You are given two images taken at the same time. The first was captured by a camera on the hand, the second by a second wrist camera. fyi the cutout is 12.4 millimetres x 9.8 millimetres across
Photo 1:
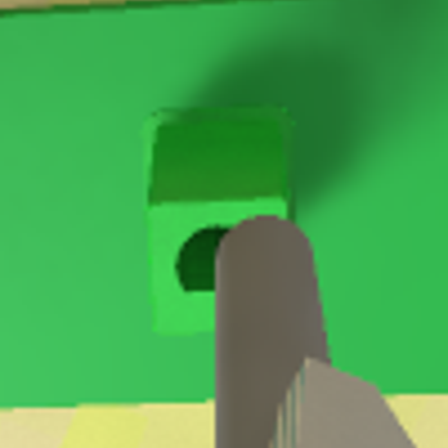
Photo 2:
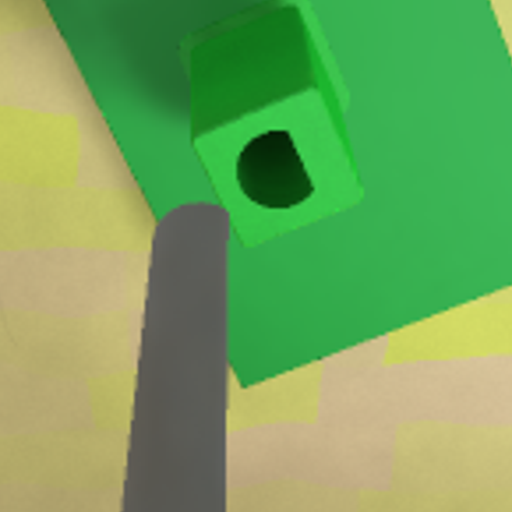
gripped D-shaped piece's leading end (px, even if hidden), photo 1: (264, 260)
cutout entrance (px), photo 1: (219, 267)
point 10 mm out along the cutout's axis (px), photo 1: (219, 292)
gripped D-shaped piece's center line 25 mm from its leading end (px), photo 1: (270, 328)
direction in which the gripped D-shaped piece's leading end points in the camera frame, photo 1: [0.10, -0.37, 0.92]
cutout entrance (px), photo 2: (278, 169)
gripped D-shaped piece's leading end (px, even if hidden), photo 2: (199, 242)
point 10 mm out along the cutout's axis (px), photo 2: (282, 198)
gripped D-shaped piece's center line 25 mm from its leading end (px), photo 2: (194, 343)
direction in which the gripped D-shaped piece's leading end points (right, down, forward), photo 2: [0.04, -0.45, 0.89]
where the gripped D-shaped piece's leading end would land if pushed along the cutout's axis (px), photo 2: (198, 162)
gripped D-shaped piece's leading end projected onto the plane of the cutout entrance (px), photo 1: (259, 195)
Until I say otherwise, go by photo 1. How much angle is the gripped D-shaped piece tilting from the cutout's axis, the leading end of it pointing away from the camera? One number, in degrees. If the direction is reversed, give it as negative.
2.0
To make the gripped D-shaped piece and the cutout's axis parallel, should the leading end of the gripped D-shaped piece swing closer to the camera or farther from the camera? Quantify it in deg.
2.0° closer
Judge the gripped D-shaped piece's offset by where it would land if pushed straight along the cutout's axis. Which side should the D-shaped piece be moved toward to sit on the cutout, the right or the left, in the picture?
left
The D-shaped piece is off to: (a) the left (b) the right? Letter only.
b
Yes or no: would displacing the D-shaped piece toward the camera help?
No
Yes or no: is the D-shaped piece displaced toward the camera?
Yes
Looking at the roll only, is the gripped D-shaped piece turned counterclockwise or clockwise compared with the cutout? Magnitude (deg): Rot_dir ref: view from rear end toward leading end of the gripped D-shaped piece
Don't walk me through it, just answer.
27.2° clockwise
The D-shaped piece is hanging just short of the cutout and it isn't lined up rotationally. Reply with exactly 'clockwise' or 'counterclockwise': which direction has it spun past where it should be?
clockwise
